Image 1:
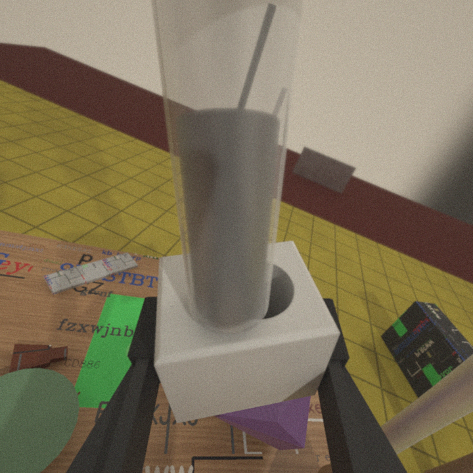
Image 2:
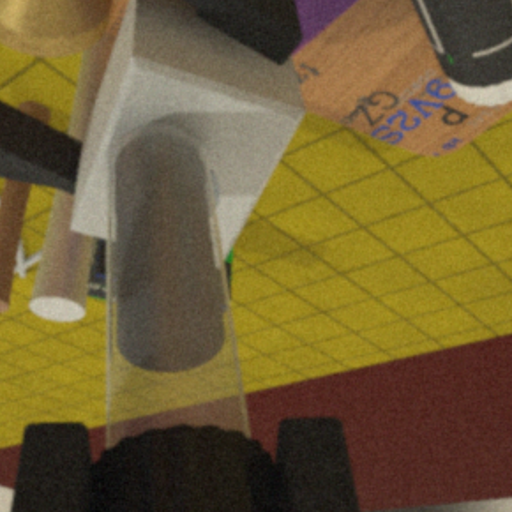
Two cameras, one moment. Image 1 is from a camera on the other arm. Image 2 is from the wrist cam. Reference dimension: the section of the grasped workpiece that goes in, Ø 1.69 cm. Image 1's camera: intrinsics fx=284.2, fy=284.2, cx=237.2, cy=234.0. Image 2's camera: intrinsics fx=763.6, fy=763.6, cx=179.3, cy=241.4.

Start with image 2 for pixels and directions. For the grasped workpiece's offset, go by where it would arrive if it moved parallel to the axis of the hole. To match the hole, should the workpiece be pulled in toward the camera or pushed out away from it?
Pushed out
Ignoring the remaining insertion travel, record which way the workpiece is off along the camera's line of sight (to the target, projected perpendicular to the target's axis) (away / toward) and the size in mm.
Toward, 8.2 mm
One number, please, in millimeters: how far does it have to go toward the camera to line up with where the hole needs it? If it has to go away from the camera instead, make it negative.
-8.2 mm
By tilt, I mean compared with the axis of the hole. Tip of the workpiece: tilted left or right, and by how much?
Left by 3.2°
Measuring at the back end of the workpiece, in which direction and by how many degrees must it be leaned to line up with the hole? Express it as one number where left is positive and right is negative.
+3.2°
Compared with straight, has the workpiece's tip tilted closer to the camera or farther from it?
Closer to the camera.
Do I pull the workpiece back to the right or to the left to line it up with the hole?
right
